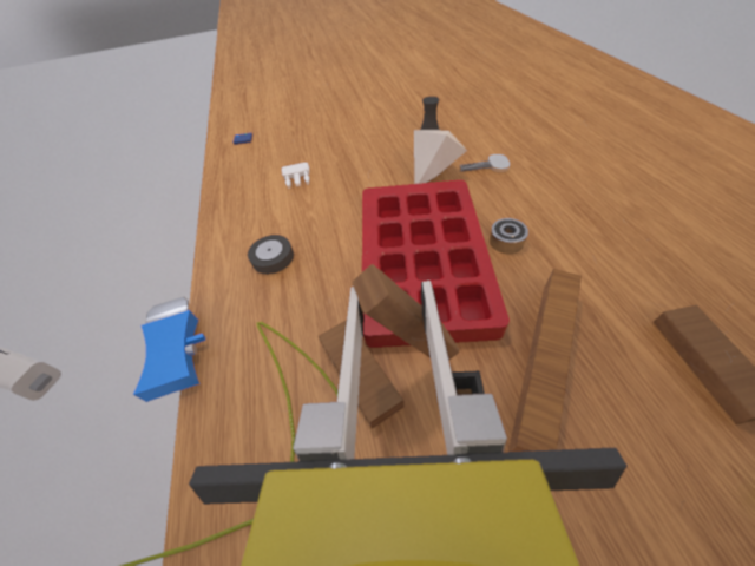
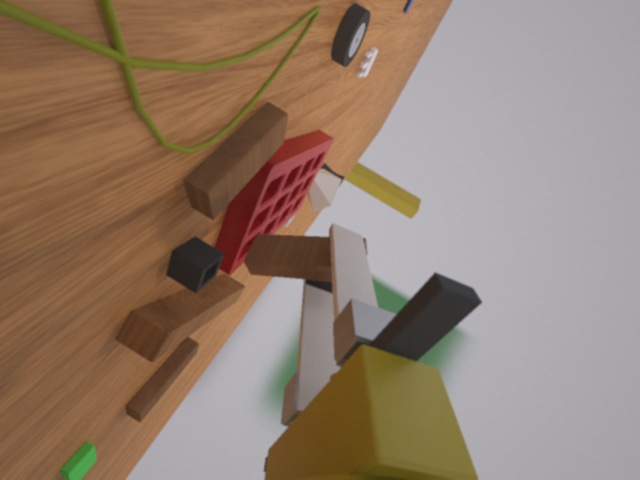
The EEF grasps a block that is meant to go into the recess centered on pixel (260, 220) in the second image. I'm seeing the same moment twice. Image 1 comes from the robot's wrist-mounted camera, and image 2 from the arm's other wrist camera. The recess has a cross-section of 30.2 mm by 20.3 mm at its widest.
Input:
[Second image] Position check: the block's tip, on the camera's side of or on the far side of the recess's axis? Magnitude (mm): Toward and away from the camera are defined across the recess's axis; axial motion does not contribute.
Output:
34.3 mm to the camera's side

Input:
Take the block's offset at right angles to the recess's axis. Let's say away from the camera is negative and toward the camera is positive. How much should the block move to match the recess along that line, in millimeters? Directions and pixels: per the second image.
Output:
-34.3 mm

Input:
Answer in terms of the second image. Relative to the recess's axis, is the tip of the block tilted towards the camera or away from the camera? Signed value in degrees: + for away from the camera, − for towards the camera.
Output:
20

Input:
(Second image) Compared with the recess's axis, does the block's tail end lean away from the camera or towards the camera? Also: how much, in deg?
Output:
20° towards

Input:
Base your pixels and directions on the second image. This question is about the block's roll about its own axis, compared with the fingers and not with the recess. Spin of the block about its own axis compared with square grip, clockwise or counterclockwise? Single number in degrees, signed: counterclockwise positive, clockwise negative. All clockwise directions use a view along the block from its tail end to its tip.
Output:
20

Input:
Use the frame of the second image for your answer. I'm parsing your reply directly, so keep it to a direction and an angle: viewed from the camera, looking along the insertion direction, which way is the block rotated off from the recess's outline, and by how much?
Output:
counterclockwise 20°

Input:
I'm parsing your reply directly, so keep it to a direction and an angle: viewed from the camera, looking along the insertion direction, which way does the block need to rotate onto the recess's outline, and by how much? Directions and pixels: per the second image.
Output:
clockwise 20°

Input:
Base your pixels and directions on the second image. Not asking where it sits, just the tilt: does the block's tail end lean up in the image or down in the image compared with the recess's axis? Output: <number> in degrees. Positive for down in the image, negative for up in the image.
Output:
-25

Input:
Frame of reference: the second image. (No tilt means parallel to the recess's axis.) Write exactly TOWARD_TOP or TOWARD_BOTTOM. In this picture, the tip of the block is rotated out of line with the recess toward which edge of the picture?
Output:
TOWARD_BOTTOM
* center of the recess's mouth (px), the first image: (434, 303)
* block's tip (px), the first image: (441, 343)
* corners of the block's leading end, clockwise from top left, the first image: (423, 336), (441, 322), (460, 351), (440, 366)
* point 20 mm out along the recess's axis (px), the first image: (435, 286)
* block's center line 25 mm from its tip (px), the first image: (419, 326)
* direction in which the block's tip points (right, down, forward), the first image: [0.60, 0.48, 0.64]
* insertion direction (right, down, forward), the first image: [0.09, 0.62, 0.78]
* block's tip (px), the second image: (255, 254)
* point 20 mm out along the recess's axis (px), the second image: (283, 233)
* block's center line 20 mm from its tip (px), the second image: (283, 255)
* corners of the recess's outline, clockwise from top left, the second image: (255, 216), (273, 203), (265, 223), (247, 238)
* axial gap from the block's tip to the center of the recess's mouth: 16.9 mm
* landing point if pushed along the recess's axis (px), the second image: (232, 240)
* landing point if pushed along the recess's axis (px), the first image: (439, 356)

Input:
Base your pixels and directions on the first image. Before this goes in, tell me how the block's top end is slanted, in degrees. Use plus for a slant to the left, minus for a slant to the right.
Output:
+31°

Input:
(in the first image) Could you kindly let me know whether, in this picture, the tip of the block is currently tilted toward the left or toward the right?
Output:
The tip is tilted toward the right.
